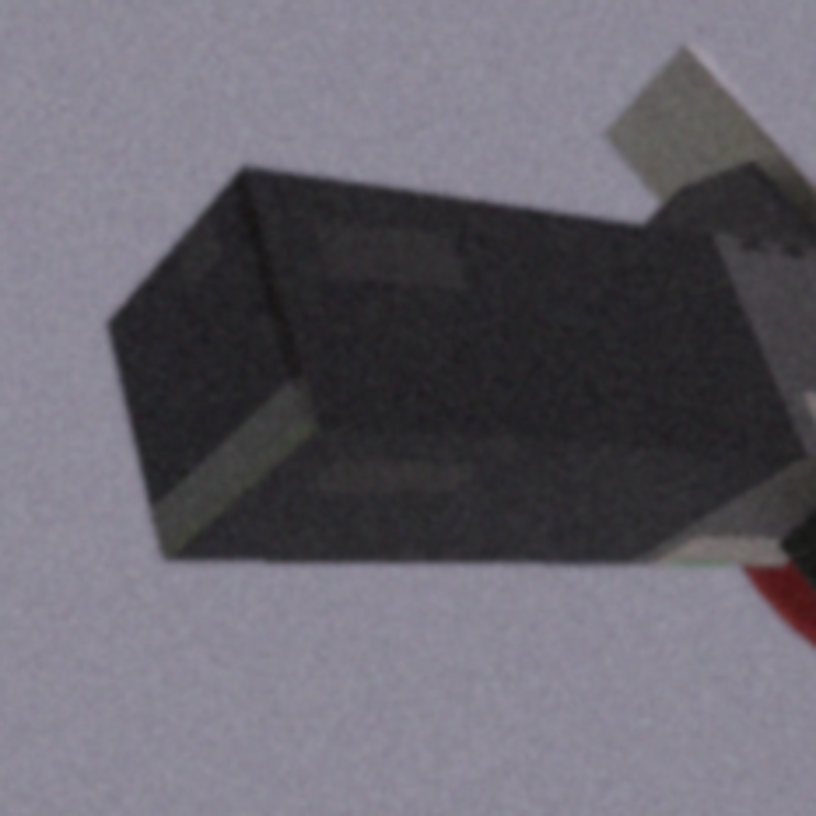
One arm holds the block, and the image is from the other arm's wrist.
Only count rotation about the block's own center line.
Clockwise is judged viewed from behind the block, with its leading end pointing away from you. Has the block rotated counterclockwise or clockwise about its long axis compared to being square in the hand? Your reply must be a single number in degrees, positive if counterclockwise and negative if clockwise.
12
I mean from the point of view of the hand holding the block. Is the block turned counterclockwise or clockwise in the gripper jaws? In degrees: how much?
Counterclockwise, 12°
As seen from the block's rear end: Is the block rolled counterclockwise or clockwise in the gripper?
Counterclockwise
